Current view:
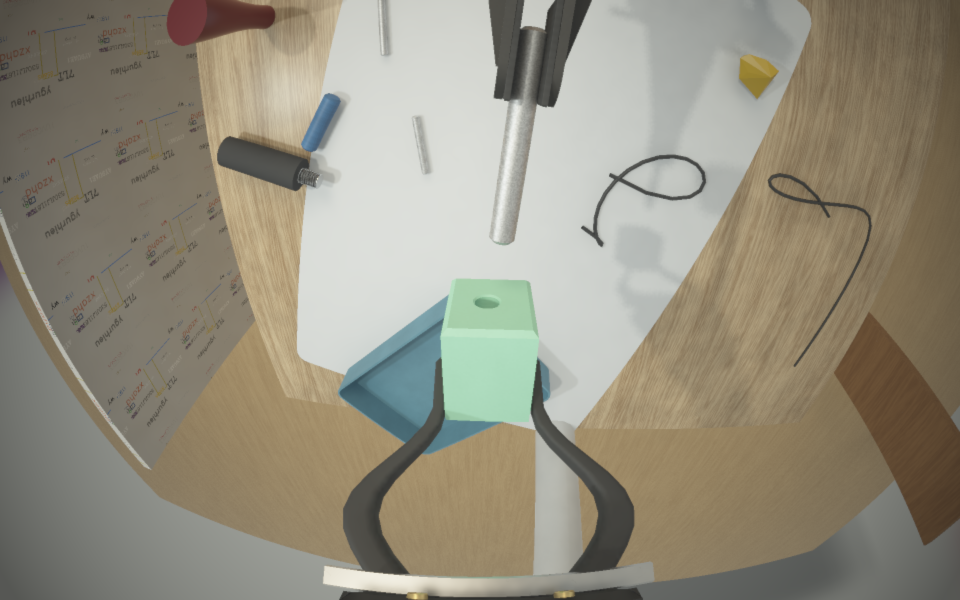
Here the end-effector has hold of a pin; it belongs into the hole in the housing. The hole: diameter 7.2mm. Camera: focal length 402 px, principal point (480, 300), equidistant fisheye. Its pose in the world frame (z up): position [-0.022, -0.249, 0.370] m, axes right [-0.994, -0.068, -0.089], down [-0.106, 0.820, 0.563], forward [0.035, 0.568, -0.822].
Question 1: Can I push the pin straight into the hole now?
No. Tilt the pin's rear end 6 degrees left, pivoting on its tip. Shift the pin 3.4 mm left. Then push it straight in.
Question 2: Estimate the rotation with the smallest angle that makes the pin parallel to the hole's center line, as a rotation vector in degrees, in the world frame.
[0, 0, 6]
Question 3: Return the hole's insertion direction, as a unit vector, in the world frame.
[-0.06, 0.99, 0.08]
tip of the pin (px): (501, 241)
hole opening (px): (487, 301)
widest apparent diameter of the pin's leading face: 17 px
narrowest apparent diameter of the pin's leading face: 6 px
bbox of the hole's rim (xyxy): [474, 295, 499, 307]
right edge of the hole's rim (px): (499, 301)
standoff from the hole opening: 18.4 mm
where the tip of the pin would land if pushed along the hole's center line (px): (498, 301)
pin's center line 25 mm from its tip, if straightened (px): (504, 149)
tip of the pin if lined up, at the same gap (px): (488, 241)
